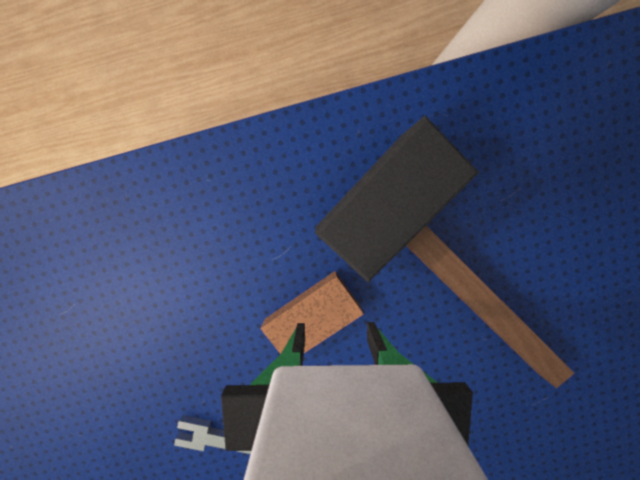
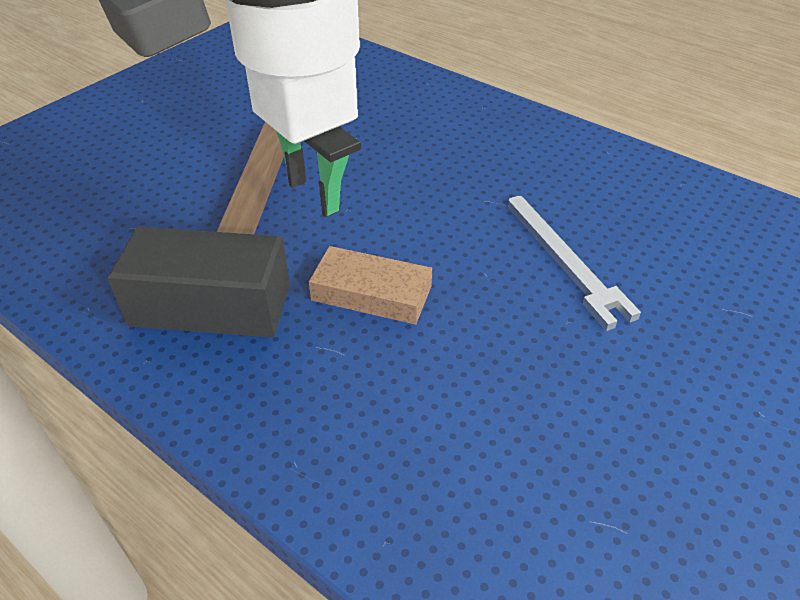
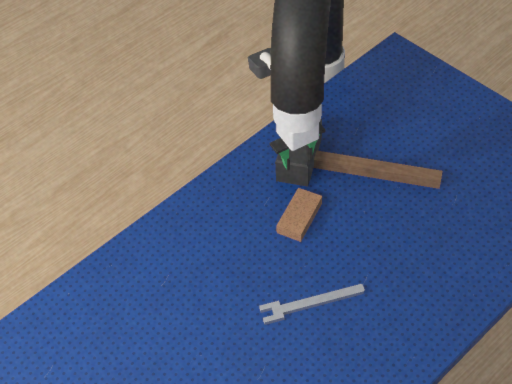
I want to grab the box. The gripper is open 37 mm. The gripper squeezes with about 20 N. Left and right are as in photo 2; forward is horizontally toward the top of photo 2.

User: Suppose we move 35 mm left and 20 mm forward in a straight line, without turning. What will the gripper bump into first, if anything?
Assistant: Nothing
